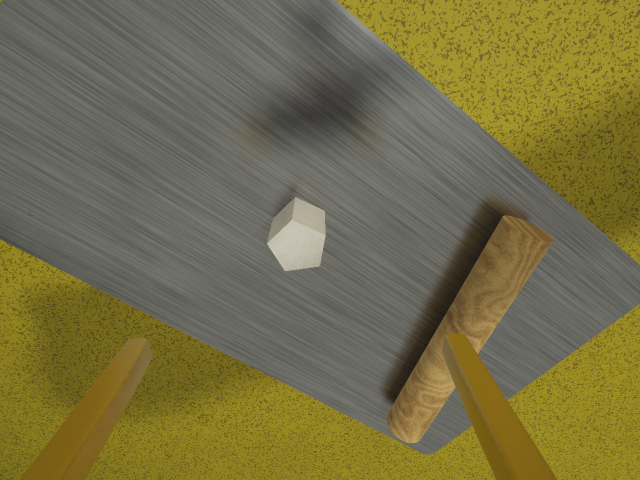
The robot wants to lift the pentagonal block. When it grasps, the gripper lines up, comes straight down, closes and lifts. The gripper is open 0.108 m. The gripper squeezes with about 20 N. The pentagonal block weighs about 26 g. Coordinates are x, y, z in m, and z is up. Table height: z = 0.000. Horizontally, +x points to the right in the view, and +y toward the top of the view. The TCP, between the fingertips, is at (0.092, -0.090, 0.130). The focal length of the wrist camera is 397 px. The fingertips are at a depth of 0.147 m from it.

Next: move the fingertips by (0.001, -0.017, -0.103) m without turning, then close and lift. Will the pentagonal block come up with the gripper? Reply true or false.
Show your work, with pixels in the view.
Open fingertips: (220, 250) and (395, 248)
Their height above the table: 0.027 m
Way in: clear.
The fingers overlap it by 0.008 m from their tips.
Width at the pads: 0.029 m
Once gripped, the pads press on it about 20° from head-on.
Weight: about 26 g
Center of mass: (299, 234), 0.006 m horizontally from the middle of where it's gripped
The pads can hold that.
Answer: true

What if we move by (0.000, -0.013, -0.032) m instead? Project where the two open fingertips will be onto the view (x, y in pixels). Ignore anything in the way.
(182, 319) and (419, 316)

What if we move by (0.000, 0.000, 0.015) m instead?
(133, 380) and (455, 376)

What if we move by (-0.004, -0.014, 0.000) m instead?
(146, 375) and (426, 371)

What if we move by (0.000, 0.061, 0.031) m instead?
(46, 244) and (520, 237)

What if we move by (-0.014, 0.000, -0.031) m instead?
(144, 297) and (390, 294)

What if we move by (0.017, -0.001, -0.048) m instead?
(224, 278) and (450, 275)

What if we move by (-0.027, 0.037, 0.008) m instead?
(30, 277) and (380, 272)

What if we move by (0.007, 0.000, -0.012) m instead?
(179, 326) and (452, 322)
